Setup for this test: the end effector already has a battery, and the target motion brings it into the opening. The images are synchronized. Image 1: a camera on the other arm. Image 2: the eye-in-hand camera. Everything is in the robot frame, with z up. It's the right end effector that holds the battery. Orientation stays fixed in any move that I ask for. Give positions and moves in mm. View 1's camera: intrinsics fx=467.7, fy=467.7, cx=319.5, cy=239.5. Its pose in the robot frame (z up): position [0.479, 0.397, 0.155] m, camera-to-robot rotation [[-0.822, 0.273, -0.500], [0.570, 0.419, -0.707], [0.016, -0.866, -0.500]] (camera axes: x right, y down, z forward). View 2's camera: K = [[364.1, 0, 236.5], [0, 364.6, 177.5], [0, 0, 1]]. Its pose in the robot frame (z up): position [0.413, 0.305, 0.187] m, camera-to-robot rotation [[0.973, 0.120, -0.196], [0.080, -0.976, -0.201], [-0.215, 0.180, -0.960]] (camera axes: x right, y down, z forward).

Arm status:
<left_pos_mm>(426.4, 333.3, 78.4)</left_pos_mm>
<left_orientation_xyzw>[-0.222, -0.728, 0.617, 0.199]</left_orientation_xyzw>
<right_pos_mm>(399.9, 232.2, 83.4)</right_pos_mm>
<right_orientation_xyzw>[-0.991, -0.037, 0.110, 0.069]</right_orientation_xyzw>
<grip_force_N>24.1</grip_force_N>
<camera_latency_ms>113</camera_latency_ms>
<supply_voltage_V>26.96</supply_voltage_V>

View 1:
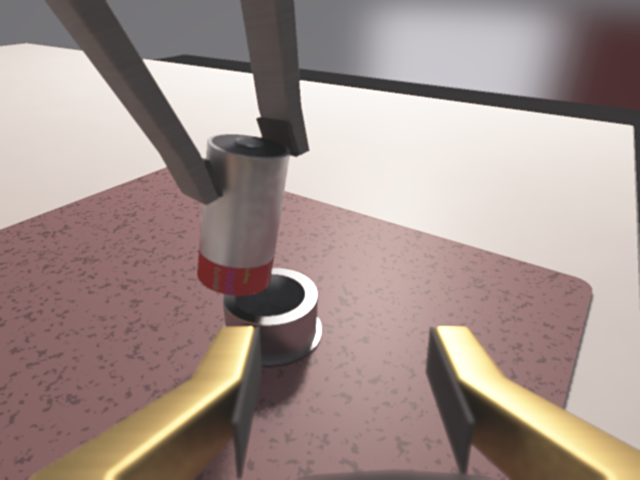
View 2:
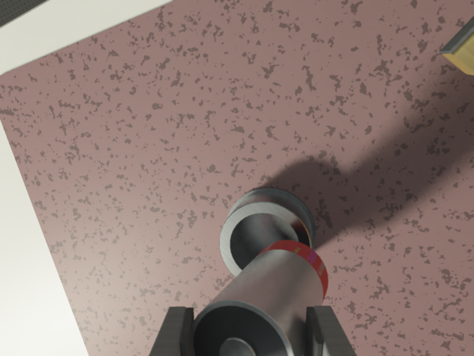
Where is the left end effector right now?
(426.4, 333.3, 78.4)
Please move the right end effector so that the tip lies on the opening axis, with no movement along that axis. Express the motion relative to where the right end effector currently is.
(-14.3, 6.8, 0.0)
